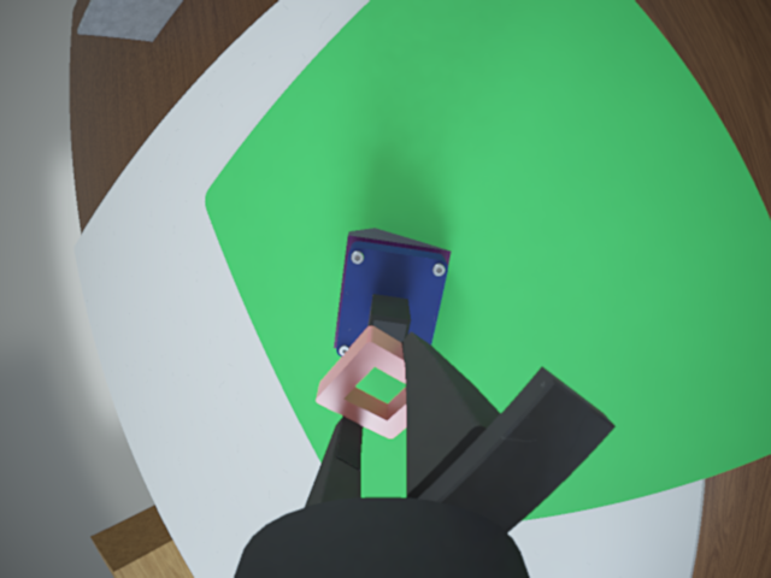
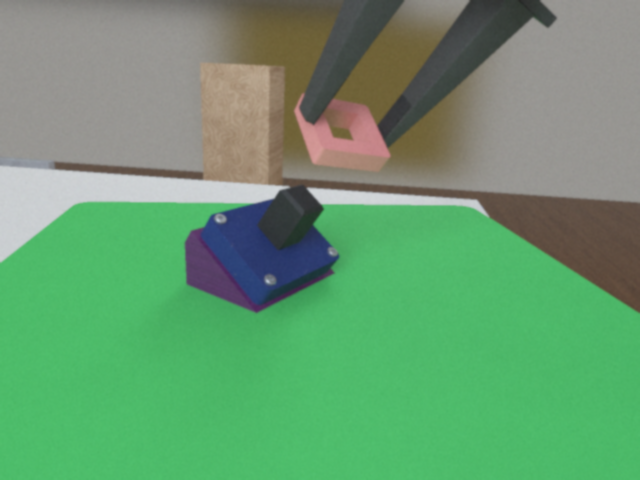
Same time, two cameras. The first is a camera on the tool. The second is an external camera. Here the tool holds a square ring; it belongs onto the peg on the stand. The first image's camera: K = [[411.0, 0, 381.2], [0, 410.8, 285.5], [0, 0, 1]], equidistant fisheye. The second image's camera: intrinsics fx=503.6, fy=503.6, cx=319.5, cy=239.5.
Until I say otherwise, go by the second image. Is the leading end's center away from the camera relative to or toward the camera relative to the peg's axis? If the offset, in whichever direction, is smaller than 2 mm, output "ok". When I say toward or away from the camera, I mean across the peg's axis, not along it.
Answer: ok

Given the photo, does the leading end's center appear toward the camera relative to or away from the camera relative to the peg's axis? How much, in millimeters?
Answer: 0.9 mm away

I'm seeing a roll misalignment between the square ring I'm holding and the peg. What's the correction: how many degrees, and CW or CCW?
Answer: 27.2° CCW

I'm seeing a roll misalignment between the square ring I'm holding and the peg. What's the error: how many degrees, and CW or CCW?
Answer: 27.2° CW

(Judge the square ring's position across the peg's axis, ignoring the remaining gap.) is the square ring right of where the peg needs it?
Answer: no

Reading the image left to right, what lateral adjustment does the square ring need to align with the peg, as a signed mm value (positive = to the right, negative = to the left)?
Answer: +2.5 mm

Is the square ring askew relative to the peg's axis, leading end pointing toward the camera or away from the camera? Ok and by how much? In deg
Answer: 8.8° away

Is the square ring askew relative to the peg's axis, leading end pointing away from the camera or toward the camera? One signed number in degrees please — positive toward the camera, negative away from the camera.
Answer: -8.8

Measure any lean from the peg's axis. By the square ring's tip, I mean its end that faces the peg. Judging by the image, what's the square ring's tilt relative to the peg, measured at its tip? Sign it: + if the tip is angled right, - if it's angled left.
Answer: 3.4°

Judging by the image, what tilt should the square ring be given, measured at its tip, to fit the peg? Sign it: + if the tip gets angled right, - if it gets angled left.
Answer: -3.4°
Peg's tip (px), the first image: (387, 337)
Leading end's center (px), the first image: (382, 378)
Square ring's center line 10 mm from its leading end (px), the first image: (381, 394)
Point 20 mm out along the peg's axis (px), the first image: (388, 356)
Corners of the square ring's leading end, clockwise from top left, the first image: (370, 323), (448, 370), (391, 421), (318, 383)
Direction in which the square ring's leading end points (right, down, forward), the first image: [0.03, -0.48, 0.88]
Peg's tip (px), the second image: (304, 197)
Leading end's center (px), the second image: (337, 140)
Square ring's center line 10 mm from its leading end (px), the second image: (345, 126)
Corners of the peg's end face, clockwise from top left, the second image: (285, 189), (303, 184), (322, 204), (304, 210)
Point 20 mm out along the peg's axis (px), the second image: (321, 171)
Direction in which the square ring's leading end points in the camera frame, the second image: [-0.40, 0.59, 0.70]
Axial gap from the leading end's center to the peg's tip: 39.5 mm
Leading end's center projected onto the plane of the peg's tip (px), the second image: (300, 194)
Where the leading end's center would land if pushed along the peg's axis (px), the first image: (382, 336)
